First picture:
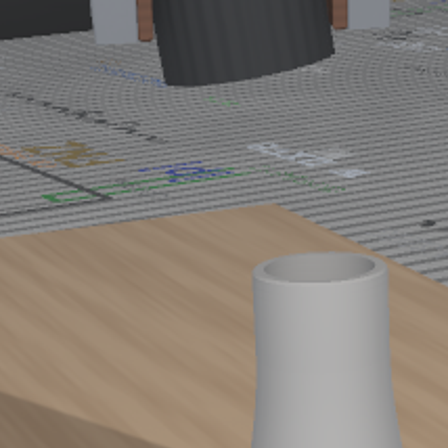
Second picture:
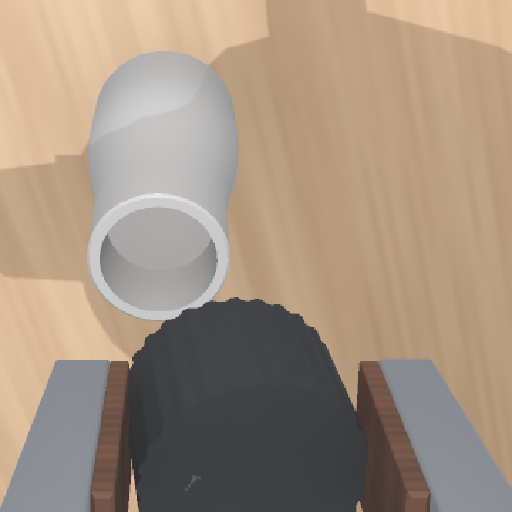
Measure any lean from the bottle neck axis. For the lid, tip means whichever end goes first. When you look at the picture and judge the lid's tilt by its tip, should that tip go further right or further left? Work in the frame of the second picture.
The tip should go further right.

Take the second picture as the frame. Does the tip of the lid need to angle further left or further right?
Further right

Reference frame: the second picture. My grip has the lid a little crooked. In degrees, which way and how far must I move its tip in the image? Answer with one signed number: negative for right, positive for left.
-8°

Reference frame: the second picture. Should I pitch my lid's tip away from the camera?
Yes.

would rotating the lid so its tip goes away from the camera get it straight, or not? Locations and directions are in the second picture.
yes

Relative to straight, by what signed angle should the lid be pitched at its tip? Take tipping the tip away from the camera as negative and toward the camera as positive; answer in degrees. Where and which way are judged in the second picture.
-2°

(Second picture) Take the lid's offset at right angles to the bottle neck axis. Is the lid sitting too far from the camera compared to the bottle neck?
Yes

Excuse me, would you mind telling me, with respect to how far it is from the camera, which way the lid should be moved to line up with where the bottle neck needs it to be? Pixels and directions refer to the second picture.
Nearer the camera

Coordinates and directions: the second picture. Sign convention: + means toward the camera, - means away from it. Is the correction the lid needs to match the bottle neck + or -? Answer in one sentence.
The correction is +.

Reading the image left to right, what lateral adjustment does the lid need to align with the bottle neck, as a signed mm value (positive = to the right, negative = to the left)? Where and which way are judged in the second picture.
-10.3 mm
